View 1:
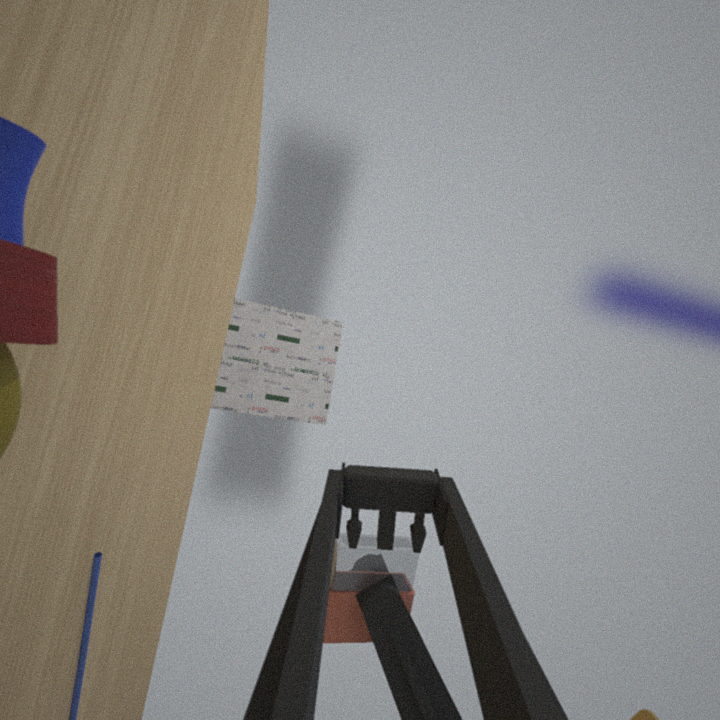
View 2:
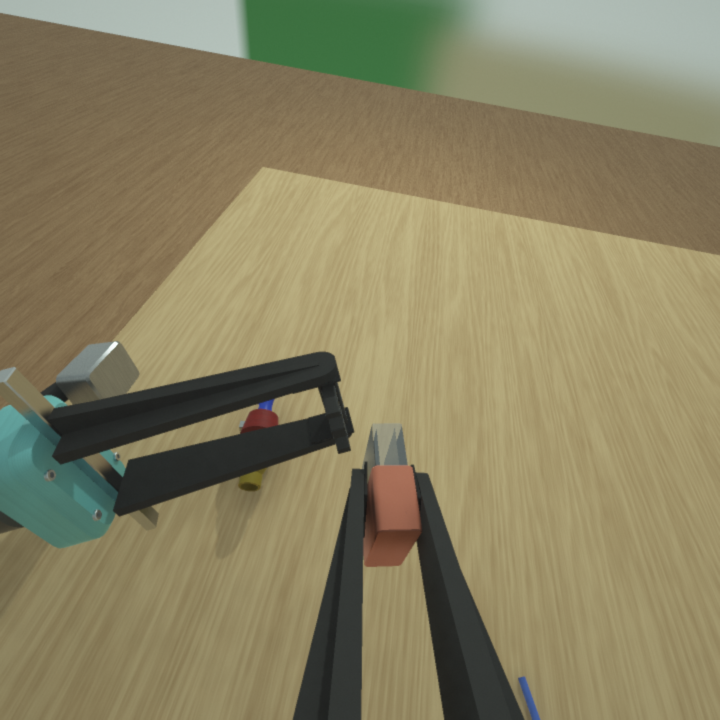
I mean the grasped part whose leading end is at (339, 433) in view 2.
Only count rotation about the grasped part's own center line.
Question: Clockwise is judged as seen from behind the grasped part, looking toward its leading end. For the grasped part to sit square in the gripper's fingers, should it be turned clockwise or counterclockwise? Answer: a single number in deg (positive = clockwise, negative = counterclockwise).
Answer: 0
